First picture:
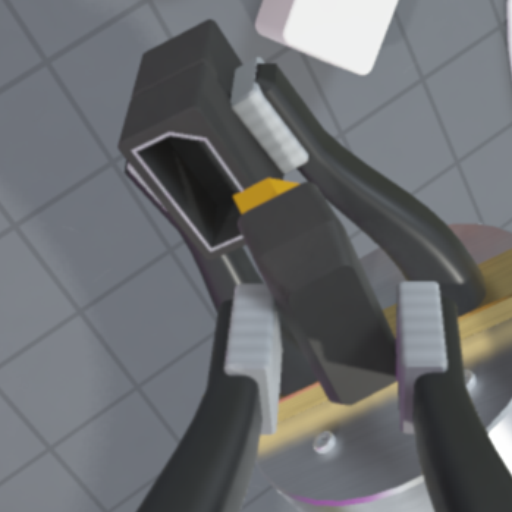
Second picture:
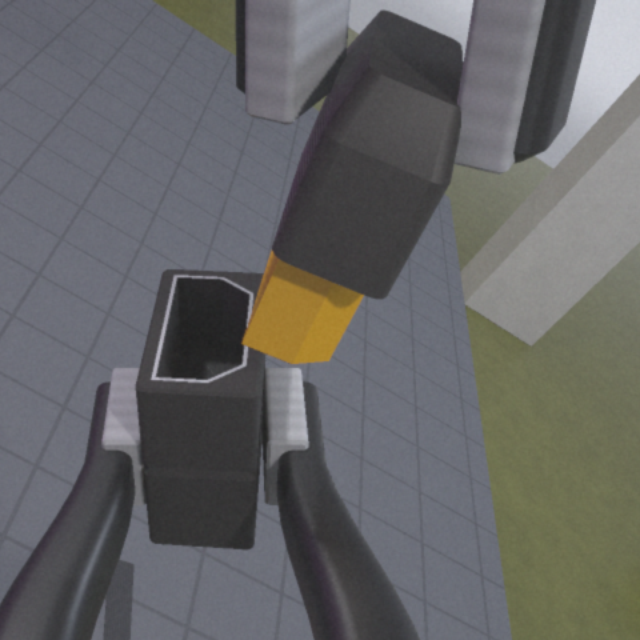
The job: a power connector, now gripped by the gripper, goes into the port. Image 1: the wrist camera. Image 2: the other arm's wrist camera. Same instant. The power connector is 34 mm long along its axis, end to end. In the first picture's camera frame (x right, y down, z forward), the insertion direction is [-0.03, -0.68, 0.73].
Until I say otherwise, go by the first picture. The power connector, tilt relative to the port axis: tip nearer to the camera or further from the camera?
further
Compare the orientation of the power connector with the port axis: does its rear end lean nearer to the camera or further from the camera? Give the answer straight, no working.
nearer
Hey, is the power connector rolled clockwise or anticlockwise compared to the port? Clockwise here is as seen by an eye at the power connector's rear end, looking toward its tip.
clockwise
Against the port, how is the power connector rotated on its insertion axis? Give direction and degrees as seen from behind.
Clockwise 7°
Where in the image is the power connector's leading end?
(289, 235)
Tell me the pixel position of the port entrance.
(202, 189)
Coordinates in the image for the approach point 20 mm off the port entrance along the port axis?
(191, 262)
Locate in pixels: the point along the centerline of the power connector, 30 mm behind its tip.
(340, 325)
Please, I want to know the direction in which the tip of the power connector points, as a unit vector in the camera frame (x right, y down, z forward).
[-0.29, -0.51, 0.81]
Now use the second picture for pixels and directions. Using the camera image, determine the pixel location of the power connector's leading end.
(295, 311)
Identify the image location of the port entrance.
(206, 326)
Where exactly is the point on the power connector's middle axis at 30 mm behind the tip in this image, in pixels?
(402, 88)
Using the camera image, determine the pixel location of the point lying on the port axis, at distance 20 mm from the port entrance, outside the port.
(204, 199)
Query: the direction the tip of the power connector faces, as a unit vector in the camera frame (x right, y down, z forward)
[-0.32, 0.71, 0.63]
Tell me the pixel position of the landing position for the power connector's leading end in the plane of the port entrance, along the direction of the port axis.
(291, 372)
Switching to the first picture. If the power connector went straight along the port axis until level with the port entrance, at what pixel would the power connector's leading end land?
(290, 200)
